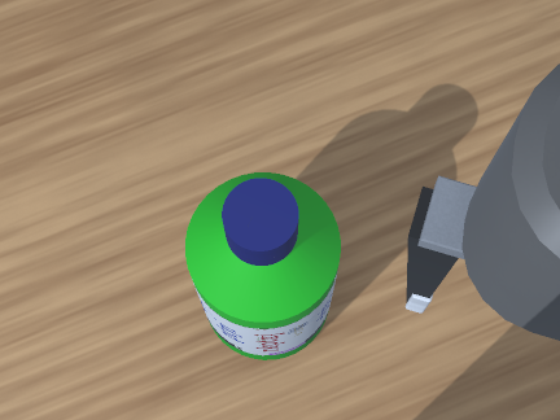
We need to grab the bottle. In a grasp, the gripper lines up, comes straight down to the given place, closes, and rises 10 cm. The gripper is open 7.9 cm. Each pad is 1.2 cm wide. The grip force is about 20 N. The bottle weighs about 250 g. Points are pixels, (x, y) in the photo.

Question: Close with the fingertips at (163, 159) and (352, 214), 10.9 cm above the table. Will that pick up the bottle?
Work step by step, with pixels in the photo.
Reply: Way in: clear.
The fingers overlap it by 3.0 cm from their tips.
They meet a corner or a slope.
That's too steep for friction to hold.
Answer: No.
